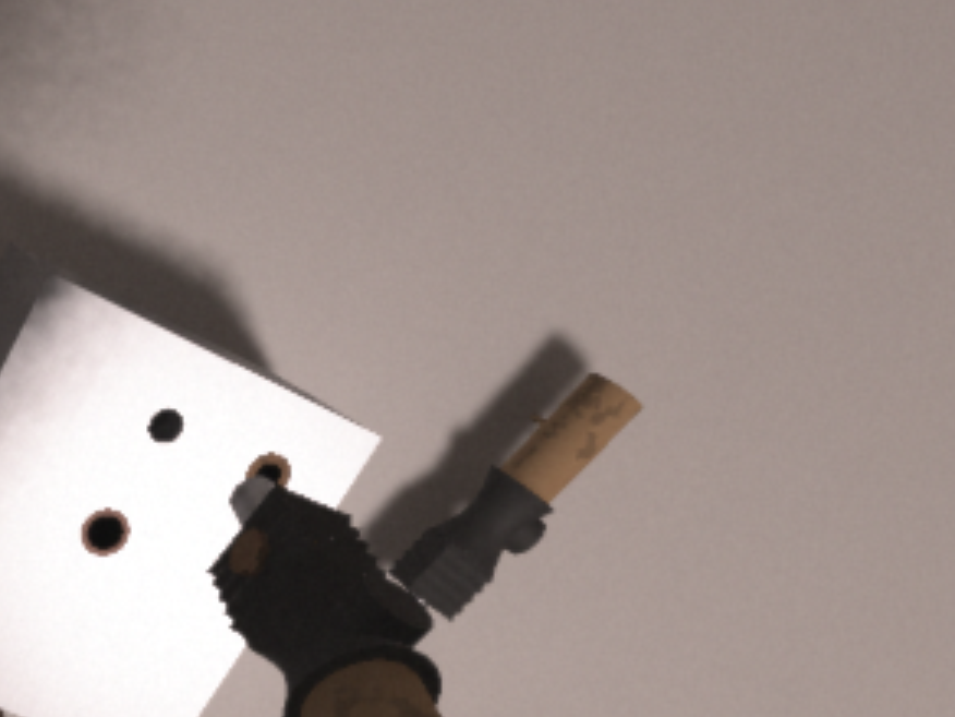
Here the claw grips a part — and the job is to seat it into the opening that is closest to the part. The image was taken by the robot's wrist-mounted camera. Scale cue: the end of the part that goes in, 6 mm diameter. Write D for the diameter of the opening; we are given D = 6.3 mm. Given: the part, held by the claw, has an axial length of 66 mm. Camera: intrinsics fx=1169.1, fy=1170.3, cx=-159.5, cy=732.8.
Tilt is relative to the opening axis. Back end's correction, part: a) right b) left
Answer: b
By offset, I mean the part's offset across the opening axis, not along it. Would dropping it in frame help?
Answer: Yes
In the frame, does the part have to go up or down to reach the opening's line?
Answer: It has to go down in the frame.
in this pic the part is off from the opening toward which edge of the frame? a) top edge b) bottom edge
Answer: a
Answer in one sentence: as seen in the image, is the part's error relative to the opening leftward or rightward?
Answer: Its error is leftward.
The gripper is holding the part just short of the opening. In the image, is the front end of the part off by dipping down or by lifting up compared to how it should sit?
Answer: up
